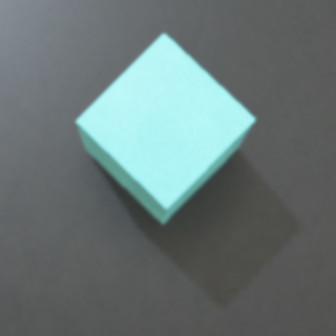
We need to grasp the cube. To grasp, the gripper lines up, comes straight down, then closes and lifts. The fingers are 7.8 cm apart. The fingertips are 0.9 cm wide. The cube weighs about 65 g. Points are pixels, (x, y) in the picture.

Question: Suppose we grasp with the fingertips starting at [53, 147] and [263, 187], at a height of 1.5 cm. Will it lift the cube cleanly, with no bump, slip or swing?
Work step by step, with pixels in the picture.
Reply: Way in: clear.
The fingers overlap it by 2.6 cm from their tips.
Width at the pads: 4.9 cm
Once gripped, the pads press on it about 15° from head-on.
Weight: about 65 g
Center of mass: [163, 135], 1.2 cm horizontally from the middle of where it's gripped
The pads can hold that.
Answer: Yes
